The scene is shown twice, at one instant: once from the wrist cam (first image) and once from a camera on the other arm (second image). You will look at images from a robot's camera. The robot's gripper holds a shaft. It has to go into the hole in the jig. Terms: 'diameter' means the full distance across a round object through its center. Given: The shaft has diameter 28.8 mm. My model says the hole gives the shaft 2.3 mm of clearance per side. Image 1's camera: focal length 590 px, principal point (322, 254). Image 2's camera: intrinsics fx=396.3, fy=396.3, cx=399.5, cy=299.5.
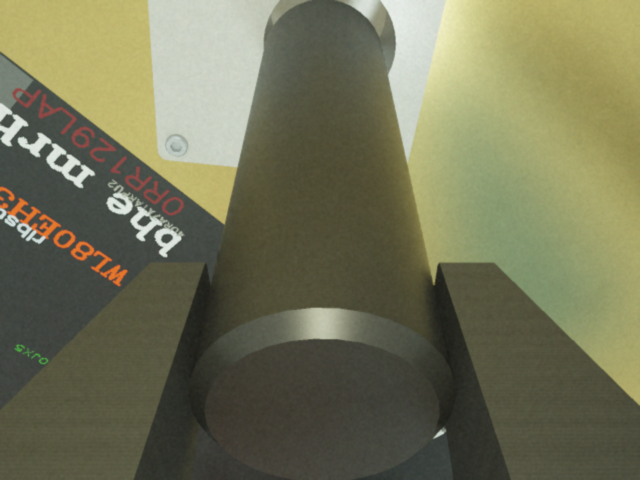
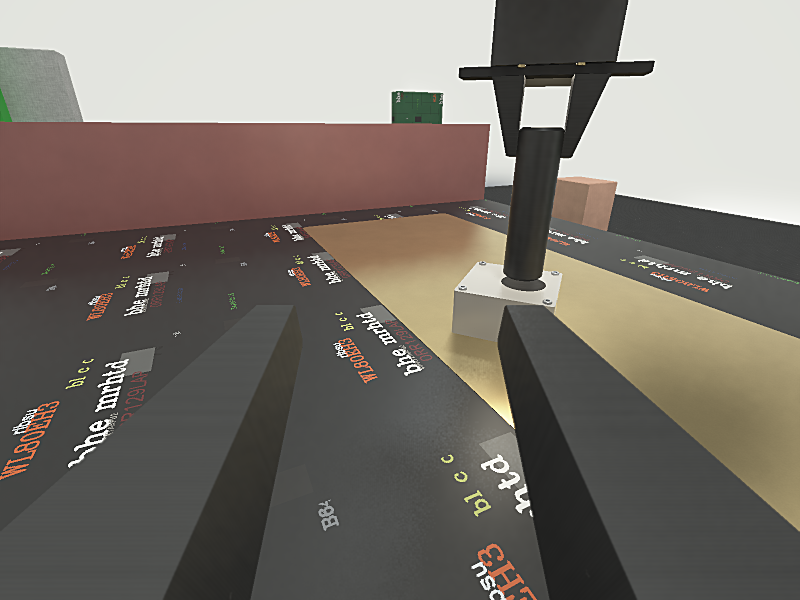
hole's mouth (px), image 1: (329, 48)
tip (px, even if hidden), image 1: (323, 58)
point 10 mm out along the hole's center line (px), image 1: (330, 63)
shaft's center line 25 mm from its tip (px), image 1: (323, 102)
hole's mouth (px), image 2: (523, 283)
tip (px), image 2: (522, 275)
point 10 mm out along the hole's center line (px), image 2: (524, 270)
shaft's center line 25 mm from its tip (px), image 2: (526, 243)
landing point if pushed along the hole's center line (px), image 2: (521, 282)
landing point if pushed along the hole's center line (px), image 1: (323, 49)
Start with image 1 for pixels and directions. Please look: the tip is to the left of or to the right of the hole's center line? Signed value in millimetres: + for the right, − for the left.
-1.7
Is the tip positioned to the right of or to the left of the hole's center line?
left
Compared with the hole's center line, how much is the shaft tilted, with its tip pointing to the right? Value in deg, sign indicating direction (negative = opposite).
0
